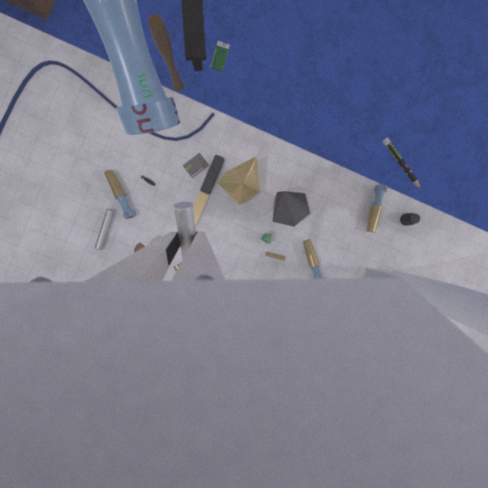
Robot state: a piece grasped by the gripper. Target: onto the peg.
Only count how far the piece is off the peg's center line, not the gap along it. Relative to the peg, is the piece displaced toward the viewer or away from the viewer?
Away from the viewer
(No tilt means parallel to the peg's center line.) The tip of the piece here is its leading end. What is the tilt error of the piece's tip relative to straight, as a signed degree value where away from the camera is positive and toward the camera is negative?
+3°
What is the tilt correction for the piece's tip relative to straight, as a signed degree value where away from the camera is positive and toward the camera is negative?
-3°
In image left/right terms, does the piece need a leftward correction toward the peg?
No
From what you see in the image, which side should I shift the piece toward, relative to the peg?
The right
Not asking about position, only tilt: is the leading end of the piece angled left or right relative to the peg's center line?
Right
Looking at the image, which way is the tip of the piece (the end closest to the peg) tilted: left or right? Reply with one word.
right
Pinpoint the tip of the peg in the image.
(183, 205)
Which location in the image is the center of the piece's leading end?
(154, 128)
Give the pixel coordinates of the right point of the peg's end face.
(192, 203)
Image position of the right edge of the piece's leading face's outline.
(180, 122)
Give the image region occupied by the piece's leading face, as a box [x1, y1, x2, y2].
[126, 121, 180, 135]
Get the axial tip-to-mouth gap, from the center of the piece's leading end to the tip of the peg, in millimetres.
29.1 mm
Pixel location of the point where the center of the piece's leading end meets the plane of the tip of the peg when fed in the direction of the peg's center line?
(167, 203)
